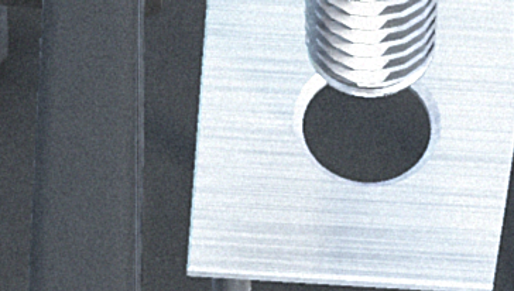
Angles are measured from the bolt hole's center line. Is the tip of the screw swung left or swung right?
It's swung right.
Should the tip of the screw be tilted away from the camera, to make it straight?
Yes
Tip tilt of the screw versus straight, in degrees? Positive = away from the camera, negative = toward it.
-4°
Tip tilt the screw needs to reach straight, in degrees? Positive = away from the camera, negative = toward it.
+4°
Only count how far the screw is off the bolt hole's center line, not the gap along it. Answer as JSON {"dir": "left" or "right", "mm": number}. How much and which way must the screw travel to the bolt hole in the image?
{"dir": "right", "mm": 1}
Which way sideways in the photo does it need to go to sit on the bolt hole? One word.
right
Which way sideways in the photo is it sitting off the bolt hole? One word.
left
